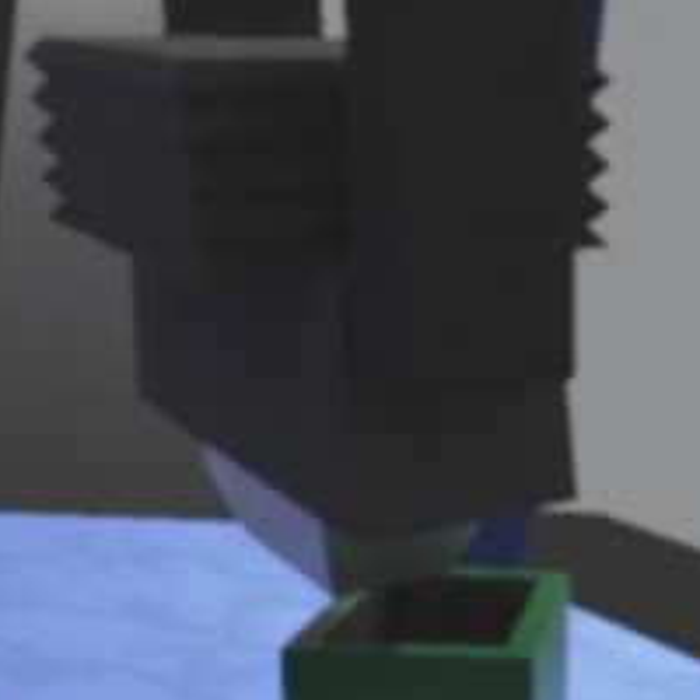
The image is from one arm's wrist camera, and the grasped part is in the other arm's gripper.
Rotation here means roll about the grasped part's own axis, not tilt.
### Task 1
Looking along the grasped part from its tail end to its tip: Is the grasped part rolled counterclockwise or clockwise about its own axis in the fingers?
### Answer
Counterclockwise
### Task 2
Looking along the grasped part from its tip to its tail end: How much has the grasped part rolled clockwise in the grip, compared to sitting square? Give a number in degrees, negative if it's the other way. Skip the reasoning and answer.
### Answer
+7
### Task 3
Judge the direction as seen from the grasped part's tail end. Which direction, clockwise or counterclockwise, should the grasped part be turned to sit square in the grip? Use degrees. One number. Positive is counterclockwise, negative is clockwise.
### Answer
-7
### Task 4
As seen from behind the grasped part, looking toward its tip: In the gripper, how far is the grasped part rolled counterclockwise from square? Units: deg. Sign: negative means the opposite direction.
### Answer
+7
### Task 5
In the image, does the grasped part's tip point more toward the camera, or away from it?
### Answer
Away
